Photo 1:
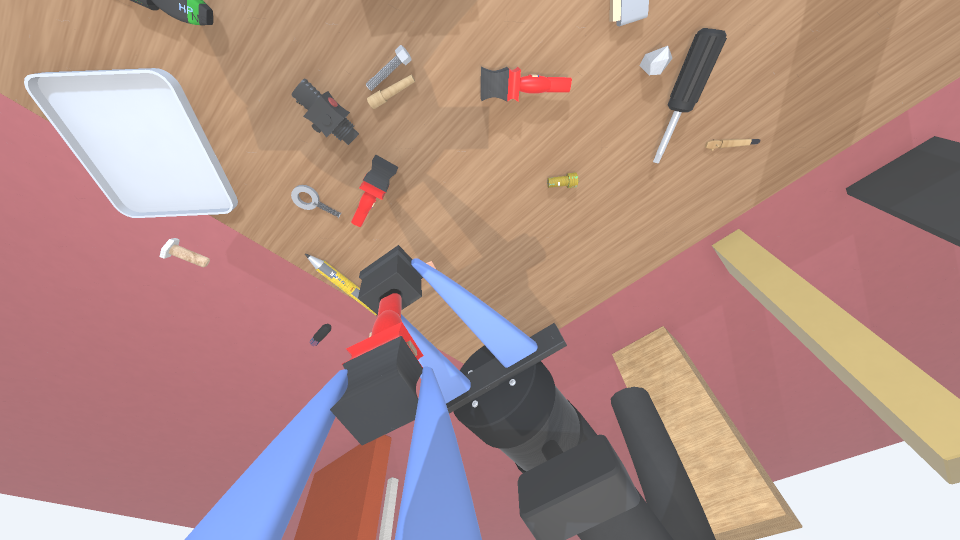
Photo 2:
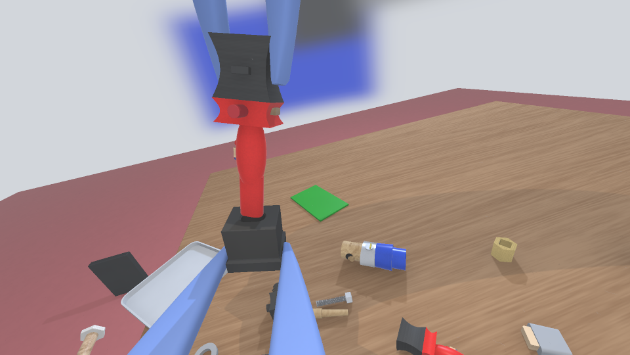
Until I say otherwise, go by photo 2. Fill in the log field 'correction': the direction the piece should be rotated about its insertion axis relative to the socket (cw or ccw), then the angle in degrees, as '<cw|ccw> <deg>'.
ccw 12
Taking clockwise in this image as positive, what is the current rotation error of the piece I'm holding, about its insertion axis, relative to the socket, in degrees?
+12°
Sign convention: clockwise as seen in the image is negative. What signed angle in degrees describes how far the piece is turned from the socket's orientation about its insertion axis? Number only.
-12
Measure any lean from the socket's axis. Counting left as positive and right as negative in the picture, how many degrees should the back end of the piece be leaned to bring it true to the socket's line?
8°
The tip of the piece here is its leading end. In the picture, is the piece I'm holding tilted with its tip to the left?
Yes
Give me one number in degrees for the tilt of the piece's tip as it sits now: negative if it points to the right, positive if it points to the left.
+8°
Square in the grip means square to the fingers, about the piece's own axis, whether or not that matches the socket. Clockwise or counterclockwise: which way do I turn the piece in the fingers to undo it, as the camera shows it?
clockwise
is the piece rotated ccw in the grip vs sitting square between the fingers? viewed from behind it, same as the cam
yes
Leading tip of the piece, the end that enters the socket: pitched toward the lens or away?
Toward the lens
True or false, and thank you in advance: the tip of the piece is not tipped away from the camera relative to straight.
True
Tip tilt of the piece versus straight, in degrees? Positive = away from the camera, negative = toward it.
-5°
